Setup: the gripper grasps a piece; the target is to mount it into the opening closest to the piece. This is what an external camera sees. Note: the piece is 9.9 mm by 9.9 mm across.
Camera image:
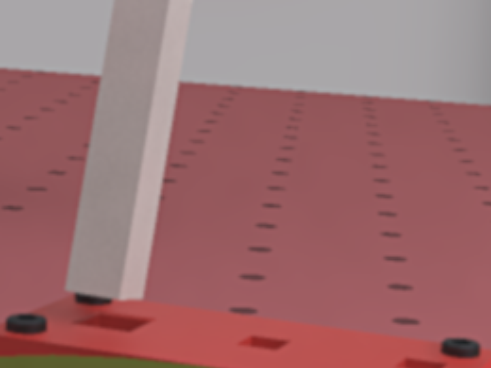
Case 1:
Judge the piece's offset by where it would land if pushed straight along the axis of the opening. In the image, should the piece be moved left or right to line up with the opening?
Right
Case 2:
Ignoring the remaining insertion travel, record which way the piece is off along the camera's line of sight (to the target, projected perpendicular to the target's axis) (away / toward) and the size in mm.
Toward, 2.3 mm
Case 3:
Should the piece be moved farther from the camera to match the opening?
Yes
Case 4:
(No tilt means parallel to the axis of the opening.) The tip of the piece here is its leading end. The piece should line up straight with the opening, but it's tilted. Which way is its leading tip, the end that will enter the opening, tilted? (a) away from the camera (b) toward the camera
b
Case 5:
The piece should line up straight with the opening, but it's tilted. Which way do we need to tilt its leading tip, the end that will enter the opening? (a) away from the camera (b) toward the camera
a
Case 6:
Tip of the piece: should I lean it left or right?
Right.
